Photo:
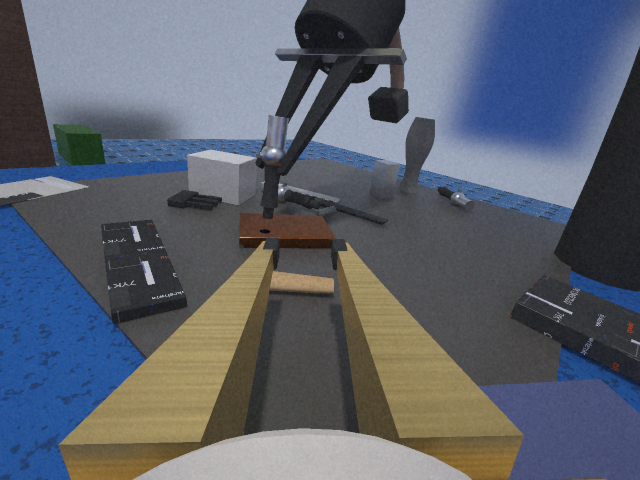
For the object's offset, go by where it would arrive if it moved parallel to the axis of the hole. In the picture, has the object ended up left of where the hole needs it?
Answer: No
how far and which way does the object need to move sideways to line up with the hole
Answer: 1.6 mm left
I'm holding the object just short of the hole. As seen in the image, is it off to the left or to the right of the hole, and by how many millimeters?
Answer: To the right, 1.6 mm
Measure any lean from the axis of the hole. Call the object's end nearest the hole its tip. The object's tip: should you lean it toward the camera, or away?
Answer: away
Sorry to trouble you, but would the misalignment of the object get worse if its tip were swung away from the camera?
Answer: No
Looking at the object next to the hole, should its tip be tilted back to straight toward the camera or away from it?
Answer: Its tip should be tilted back away from the camera.
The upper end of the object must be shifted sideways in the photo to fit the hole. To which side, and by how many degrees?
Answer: Left, 3°
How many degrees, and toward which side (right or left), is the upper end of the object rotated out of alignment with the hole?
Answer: 3° to the right
